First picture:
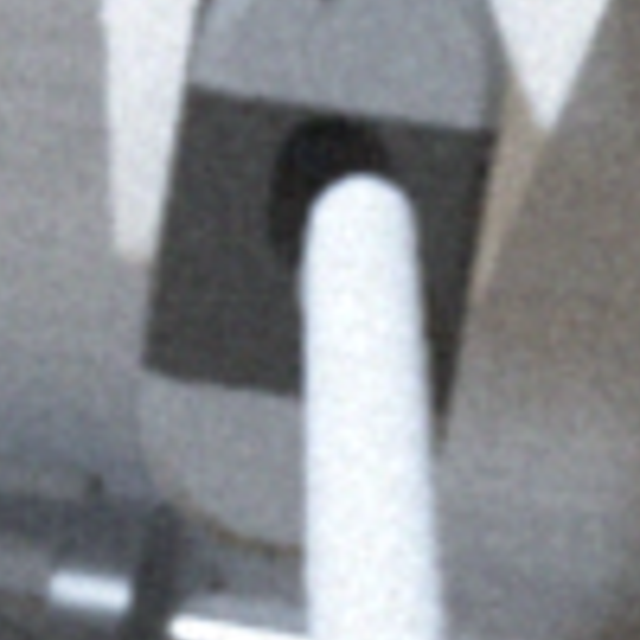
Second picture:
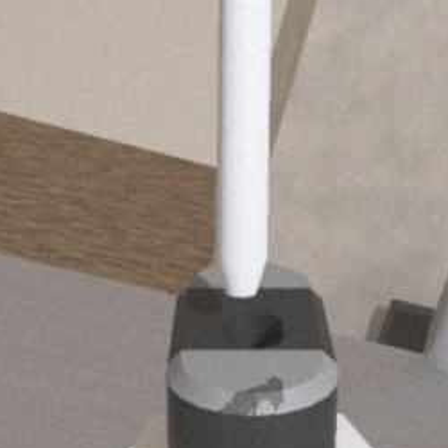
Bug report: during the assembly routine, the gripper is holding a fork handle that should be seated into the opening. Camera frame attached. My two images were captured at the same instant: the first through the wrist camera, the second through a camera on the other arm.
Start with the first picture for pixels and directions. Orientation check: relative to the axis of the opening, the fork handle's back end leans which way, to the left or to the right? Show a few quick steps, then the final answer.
Leading end at (358, 220)
30 mm back along its center line: (369, 477)
If it were straight, that would be at (393, 381)
The difference has a component of 23.2 px to the left
At about 21.44 px/mm, that's 23.2 / 21.44 = 1.1 mm
Its back end leans asin(1.1 / 30) = 2° that way, so its leading end points to the right
Answer: Left
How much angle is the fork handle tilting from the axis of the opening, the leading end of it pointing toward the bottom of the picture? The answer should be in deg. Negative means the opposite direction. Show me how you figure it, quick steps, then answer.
Leading end at (358, 220)
30 mm back along its center line: (369, 477)
If it were straight, that would be at (393, 381)
The difference has a component of 98.5 px toward the bottom of the picture
At about 20.57 px/mm, that's 98.5 / 20.57 = 4.8 mm
Its back end leans asin(4.8 / 30) = 9° that way, so its leading end points toward the top of the picture
Answer: -9
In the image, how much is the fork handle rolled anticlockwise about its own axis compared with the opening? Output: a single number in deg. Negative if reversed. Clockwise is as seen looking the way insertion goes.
1
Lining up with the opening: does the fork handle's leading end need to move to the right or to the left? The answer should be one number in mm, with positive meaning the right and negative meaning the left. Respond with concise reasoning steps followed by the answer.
Leading end at (358, 220), opening at (328, 197)
Gap along the axis ≈ 4.5 mm
Pushed straight in, it lands at (353, 200)
Its miss has a component of 24.9 px to the right
Scale that way ≈ 17.9 px/mm
Offset = 24.9 / 17.9 = 1.4 mm
Answer: -1.4
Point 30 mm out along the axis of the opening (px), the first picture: (358, 349)
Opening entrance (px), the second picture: (253, 329)
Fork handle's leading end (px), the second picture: (240, 291)
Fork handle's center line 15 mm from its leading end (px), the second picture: (242, 152)
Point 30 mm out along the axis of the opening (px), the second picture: (255, 57)
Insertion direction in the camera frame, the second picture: [-0.01, 0.97, 0.25]
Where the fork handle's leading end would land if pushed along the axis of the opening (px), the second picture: (240, 329)
